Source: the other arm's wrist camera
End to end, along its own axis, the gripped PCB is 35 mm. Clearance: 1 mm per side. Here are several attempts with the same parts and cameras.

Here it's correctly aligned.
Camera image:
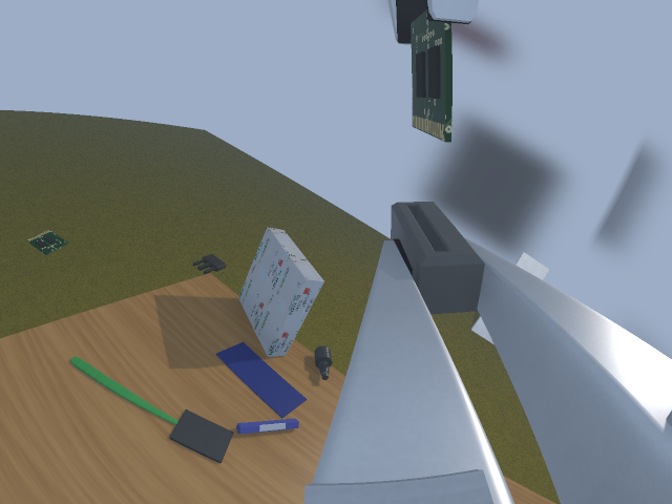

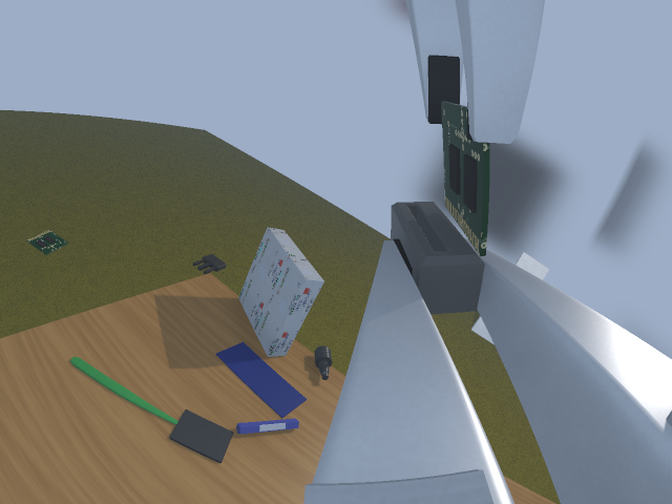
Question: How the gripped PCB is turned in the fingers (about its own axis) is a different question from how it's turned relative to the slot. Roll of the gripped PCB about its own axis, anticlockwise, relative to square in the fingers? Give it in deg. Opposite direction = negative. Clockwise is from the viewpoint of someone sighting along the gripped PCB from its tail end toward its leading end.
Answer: 0
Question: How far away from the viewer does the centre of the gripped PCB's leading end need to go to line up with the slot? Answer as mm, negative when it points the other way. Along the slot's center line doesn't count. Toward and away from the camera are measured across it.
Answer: 2.5
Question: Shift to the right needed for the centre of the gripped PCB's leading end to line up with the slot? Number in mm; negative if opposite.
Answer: -11.2
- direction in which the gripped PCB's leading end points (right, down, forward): [0.12, 0.88, 0.45]
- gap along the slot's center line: 0.8 mm

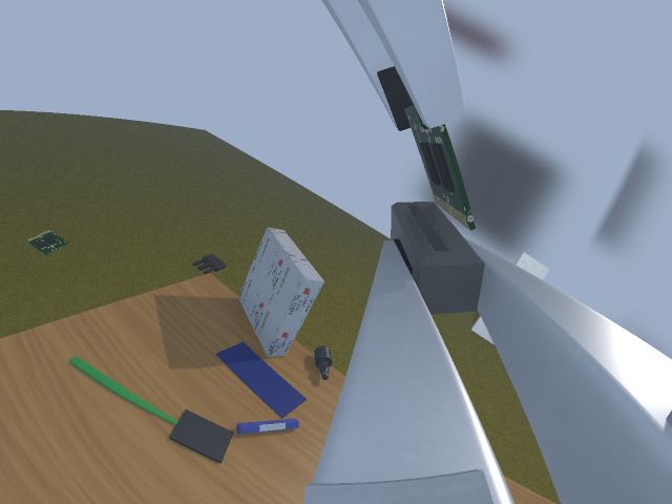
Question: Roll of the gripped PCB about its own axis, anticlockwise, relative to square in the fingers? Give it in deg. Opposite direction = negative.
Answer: 0
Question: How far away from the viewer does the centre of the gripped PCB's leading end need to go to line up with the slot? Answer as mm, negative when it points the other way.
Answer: -3.5
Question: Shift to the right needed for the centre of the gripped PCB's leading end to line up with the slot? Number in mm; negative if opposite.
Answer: -8.3
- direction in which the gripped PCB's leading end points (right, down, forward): [0.36, 0.89, 0.29]
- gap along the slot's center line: 2.4 mm

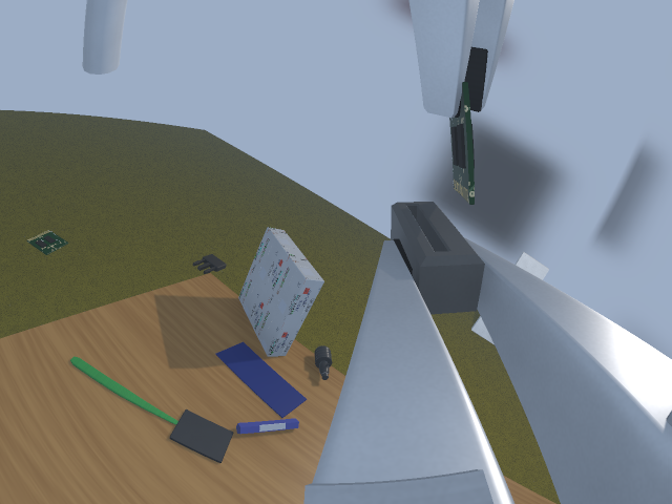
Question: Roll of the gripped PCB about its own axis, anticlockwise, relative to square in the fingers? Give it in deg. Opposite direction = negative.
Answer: 32
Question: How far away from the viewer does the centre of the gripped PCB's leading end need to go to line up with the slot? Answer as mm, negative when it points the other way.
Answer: -15.5
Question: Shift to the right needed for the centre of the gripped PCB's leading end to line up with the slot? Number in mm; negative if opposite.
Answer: -11.3
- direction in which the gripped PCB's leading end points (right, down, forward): [0.09, 0.96, 0.28]
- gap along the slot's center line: 5.3 mm

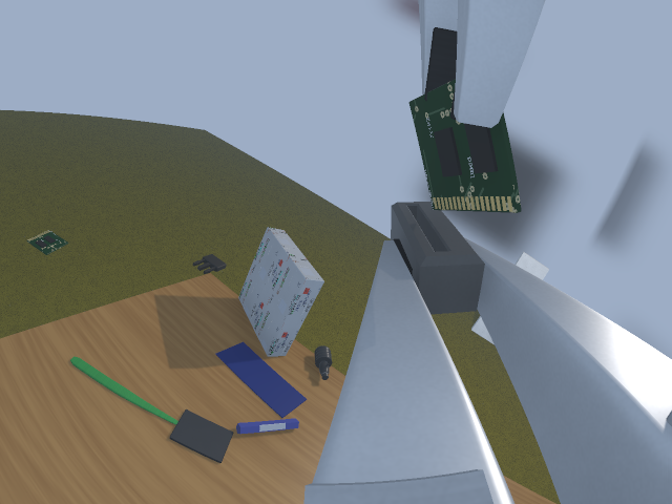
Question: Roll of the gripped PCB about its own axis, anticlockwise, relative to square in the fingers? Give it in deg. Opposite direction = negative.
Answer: 23
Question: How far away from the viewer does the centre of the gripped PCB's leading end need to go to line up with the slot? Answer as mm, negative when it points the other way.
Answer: 7.2
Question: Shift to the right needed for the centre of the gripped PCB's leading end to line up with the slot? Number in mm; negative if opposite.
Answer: -13.0
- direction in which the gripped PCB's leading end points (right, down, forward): [0.22, 0.96, 0.19]
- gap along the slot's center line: 7.6 mm

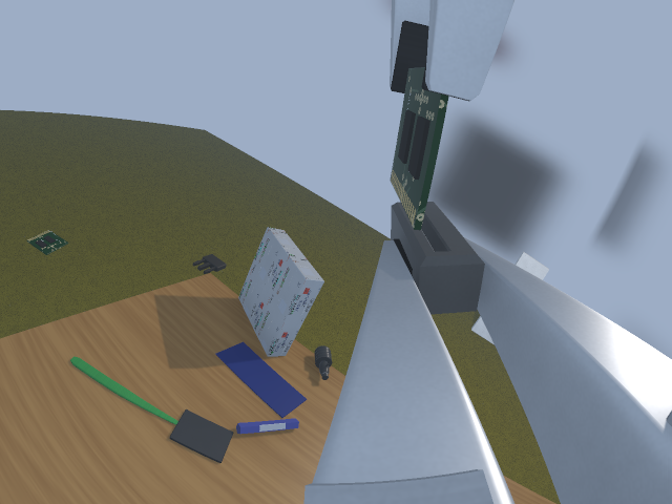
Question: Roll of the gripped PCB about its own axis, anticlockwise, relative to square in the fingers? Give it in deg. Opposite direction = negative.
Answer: 0
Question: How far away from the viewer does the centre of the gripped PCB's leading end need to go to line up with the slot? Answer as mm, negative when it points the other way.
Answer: 11.9
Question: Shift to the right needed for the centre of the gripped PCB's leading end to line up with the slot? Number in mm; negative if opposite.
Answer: 6.5
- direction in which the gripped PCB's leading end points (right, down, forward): [-0.12, 0.88, 0.47]
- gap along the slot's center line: 10.3 mm
